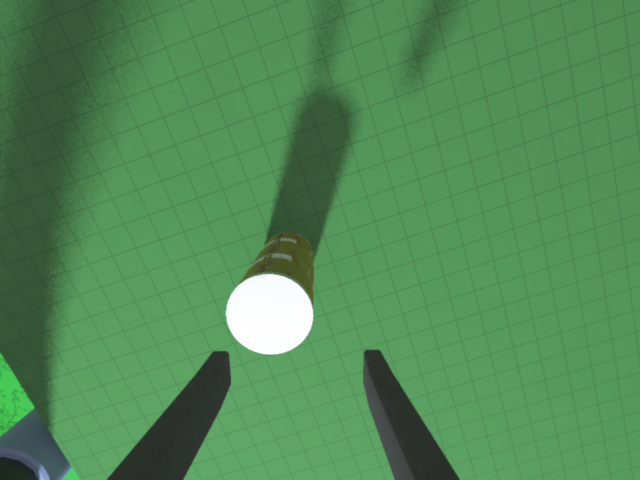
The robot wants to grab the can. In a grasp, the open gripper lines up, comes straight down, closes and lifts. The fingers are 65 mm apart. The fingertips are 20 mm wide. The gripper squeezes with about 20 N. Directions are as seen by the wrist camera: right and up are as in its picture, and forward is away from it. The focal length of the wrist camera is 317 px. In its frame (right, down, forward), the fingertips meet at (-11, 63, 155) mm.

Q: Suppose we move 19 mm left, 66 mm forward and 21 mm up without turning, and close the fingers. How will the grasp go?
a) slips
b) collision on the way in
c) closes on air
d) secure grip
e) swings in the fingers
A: d

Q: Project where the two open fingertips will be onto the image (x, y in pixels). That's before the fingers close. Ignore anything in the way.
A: (230, 300) and (323, 299)

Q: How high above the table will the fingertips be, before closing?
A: 108 mm

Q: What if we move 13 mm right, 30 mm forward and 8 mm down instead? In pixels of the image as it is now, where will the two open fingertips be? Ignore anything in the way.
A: (266, 361) and (377, 360)
